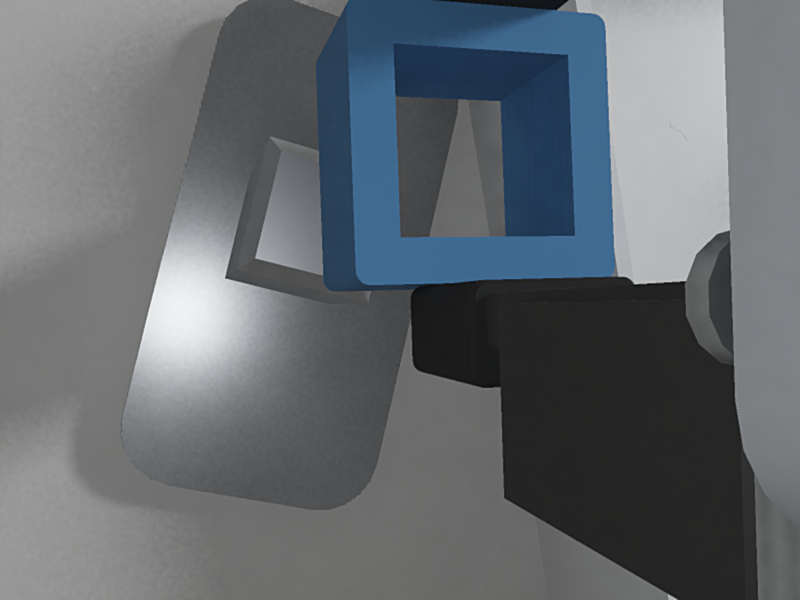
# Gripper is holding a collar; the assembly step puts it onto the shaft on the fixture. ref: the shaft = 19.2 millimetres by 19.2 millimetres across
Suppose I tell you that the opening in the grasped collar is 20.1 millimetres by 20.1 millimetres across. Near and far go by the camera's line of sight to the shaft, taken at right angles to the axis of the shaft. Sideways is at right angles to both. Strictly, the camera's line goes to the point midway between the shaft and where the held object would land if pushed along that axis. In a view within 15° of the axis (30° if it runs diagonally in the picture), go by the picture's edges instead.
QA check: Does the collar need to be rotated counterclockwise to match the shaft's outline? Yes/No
No
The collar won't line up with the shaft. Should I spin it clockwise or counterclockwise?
Spin it 15° clockwise.
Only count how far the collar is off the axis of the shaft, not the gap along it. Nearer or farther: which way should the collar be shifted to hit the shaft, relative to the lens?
Nearer
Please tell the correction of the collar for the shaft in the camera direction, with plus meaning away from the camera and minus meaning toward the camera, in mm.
-13.3 mm
